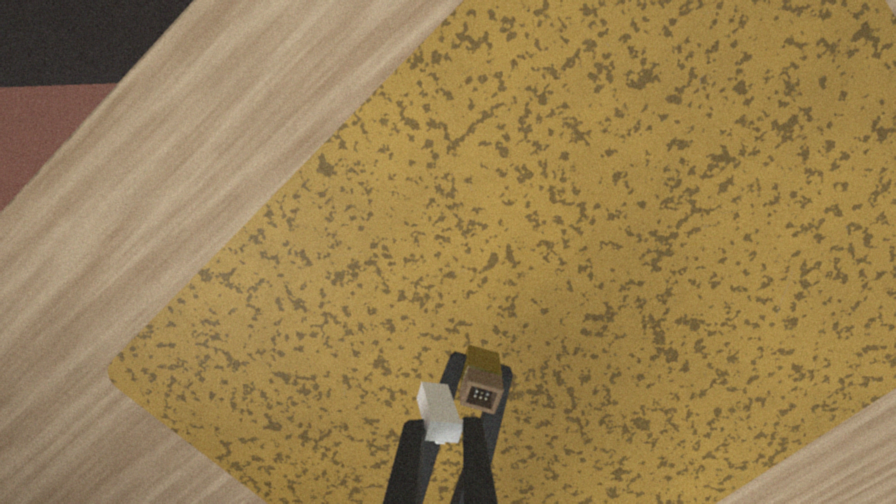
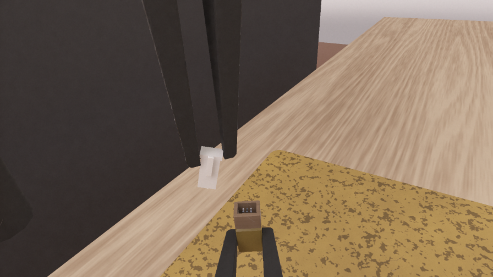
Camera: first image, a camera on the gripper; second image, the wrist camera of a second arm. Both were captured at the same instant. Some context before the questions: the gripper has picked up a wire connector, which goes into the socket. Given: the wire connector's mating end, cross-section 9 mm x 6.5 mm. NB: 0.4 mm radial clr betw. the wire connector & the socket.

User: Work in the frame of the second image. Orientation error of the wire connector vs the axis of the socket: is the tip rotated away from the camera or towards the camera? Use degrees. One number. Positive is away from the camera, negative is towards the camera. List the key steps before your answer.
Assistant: Tip at (207, 184)
20 mm back along its center line: (211, 152)
If it were straight, that would be at (200, 151)
The difference has a component of 1.2 px towards the camera
At about 1.14 px/mm, that's 1.2 / 1.14 = 1.1 mm
Its back end leans asin(1.1 / 20) = 3° that way, so its tip points away from the camera
=> 3
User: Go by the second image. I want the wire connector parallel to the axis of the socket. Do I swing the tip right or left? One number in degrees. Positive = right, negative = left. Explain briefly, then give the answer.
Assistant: Tip at (207, 184)
20 mm back along its center line: (211, 152)
If it were straight, that would be at (200, 151)
The difference has a component of 10.9 px right
At about 2.15 px/mm, that's 10.9 / 2.15 = 5.1 mm
Its back end leans asin(5.1 / 20) = 15° that way, so its tip points left
=> 15
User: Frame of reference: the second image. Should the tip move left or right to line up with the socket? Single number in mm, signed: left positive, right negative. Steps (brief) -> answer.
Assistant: Tip at (207, 184), socket at (246, 207)
Gap along the axis ≈ 12.6 mm
Pushed straight in, it lands at (210, 202)
Its miss has a component of 34.8 px left
Scale that way ≈ 1.94 px/mm
Offset = 34.8 / 1.94 = 17.9 mm
=> -17.9
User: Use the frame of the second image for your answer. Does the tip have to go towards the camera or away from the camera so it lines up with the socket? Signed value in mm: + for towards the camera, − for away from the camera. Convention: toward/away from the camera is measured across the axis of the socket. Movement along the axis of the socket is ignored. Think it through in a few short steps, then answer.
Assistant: The second image: tip at (207, 184), socket at (246, 207)
The first image: tip at (432, 390), socket at (481, 397)
Let g be the gap along the axis, d the offset away from the second image's camera, and s the offset to the right in the second image
s ≈ -17.9 mm
In the second image it looks 13.8 mm out along the axis: 0.72 g + 0.69 d + 0.06 s = 13.8
In the first image it looks -2.6 mm out along the axis: 0.55 g - 0.83 d + 0.15 s = -2.6
Solving: g = 12.7 mm, d = 8.3 mm
=> 8.3
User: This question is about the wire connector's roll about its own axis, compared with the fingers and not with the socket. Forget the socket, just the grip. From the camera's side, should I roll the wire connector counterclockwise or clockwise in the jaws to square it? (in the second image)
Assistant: counterclockwise
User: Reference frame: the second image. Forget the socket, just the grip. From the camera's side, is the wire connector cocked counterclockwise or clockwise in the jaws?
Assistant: clockwise
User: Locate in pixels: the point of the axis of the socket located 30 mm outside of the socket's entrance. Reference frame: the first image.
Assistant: (483, 453)
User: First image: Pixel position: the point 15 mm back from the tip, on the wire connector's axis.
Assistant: (441, 420)
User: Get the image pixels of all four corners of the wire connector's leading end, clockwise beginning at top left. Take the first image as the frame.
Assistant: (421, 381), (447, 384), (442, 400), (416, 397)
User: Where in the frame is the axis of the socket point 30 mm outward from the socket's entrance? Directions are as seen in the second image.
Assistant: (241, 159)
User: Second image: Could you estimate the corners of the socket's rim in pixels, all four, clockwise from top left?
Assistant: (237, 203), (256, 202), (256, 212), (237, 213)
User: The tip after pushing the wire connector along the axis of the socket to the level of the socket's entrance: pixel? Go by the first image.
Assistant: (434, 371)
